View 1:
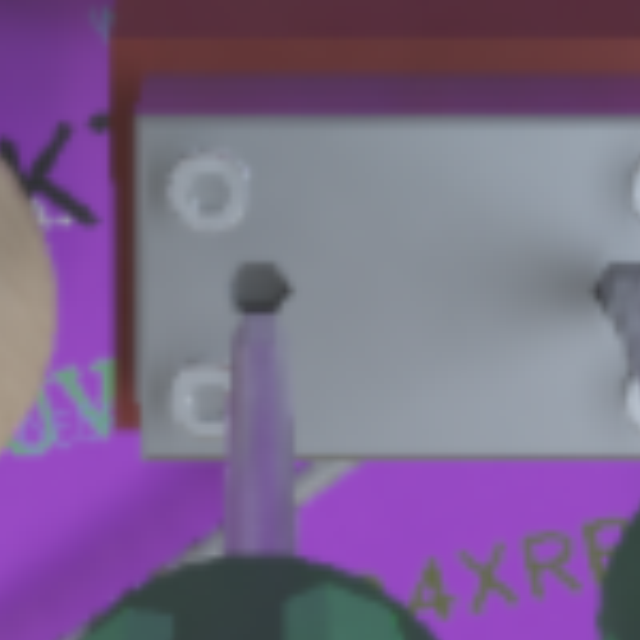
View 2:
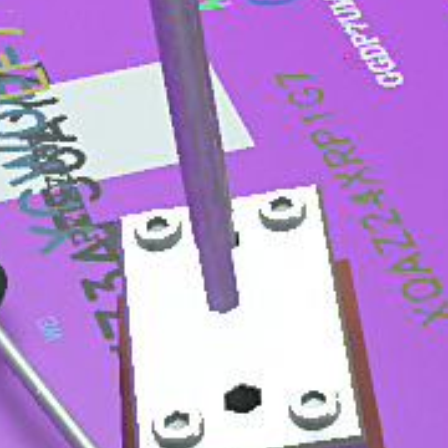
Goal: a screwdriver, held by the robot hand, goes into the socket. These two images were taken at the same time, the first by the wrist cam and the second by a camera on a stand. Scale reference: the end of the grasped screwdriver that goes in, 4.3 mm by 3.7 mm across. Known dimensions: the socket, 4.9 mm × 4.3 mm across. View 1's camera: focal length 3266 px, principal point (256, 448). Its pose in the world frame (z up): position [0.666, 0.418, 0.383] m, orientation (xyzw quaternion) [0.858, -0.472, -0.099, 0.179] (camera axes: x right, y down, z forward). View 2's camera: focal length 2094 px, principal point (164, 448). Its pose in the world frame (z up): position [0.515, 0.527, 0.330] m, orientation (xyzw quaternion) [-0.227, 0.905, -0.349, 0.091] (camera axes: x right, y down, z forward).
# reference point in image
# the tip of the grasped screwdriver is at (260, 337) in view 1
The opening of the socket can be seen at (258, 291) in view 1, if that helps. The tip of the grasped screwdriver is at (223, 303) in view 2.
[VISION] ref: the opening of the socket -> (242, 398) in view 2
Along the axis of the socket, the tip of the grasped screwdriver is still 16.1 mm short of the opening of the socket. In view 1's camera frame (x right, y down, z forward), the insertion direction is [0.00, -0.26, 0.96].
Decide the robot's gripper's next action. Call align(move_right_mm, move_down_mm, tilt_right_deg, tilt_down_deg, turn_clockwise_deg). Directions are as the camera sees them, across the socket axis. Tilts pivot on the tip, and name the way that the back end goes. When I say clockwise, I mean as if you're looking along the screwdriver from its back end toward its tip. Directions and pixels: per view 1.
align(-0.2, 0.2, 0, 0, 0)

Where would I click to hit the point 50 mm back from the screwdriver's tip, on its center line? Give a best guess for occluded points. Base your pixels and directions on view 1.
(259, 543)

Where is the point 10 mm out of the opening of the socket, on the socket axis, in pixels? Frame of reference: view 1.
(258, 320)

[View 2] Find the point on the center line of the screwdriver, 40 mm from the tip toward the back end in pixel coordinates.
(174, 21)

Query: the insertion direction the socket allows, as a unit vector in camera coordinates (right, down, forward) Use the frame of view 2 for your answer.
[0.15, 0.66, 0.74]

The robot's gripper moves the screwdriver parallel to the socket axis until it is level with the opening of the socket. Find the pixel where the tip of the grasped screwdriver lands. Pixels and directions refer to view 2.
(241, 397)

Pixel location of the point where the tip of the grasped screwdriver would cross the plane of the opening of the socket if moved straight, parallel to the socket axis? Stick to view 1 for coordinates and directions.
(260, 288)
